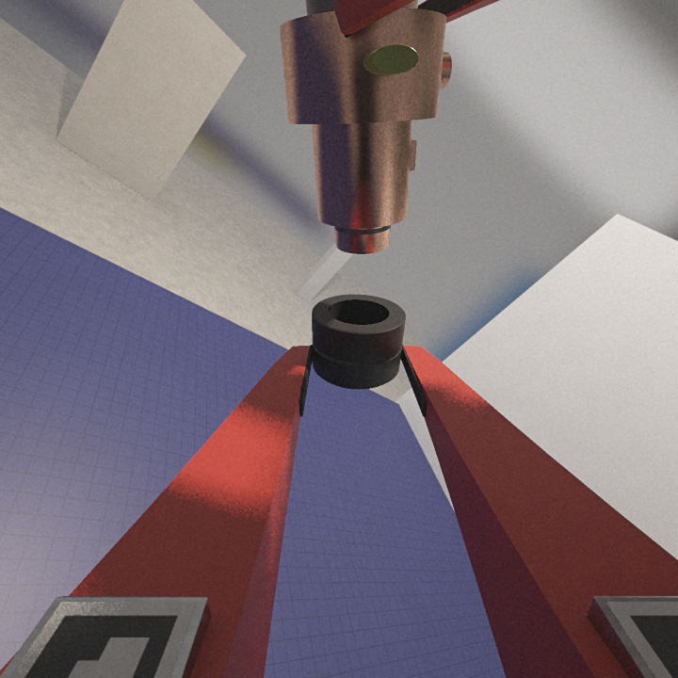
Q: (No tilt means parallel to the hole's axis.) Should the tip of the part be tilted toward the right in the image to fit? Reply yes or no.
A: no

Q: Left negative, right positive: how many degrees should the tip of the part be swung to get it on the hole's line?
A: -3°

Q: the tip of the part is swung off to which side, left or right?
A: right

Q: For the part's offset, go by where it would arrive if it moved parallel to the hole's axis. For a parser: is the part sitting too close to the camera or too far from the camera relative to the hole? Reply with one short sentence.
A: It is too far from the camera.

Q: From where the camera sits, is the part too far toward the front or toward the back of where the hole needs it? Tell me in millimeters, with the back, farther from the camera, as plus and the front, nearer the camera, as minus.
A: +9.0 mm

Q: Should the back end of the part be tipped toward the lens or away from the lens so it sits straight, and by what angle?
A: Away from the lens, 5°

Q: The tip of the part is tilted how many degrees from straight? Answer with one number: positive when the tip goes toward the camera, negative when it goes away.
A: -5°
